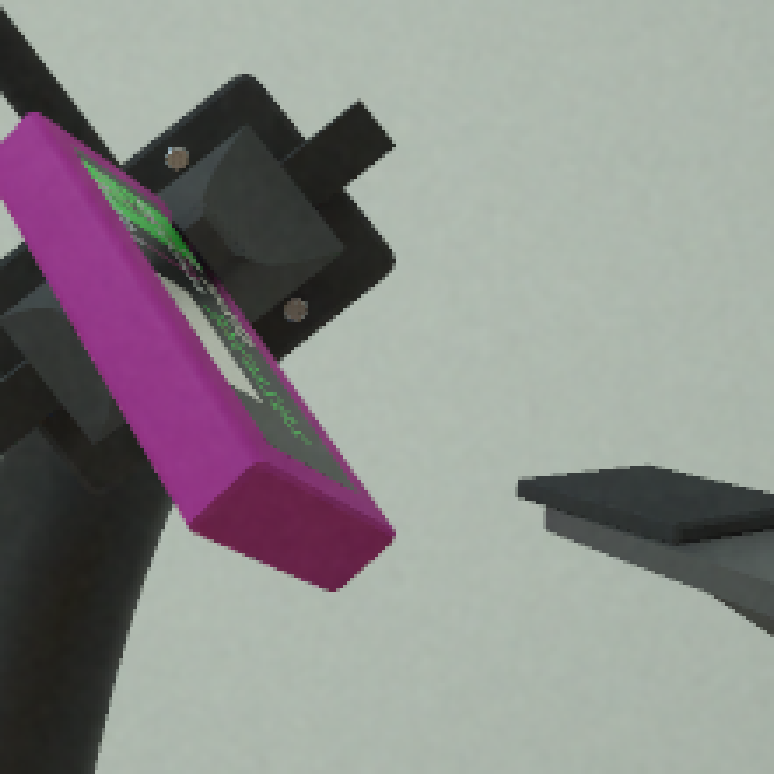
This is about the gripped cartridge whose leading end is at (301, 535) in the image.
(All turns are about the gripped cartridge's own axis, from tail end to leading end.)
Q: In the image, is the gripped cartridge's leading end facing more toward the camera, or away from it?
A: Toward

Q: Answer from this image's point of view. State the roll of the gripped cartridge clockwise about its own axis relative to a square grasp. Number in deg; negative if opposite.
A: -13
